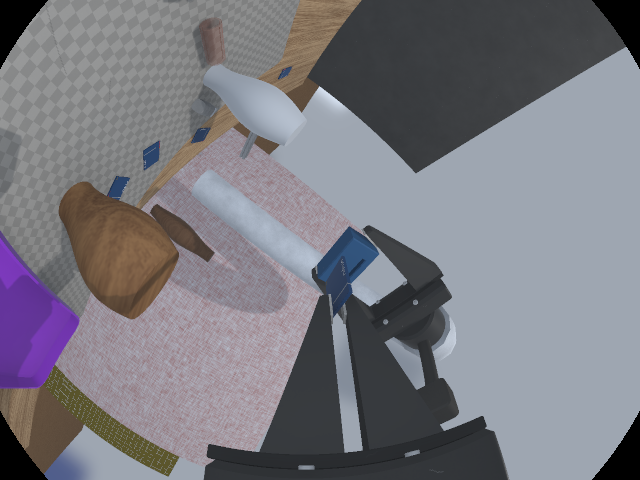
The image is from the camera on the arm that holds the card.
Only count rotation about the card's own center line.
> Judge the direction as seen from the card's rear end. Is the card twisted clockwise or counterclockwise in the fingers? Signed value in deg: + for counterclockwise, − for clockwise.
-24.7
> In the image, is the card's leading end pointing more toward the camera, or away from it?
Away
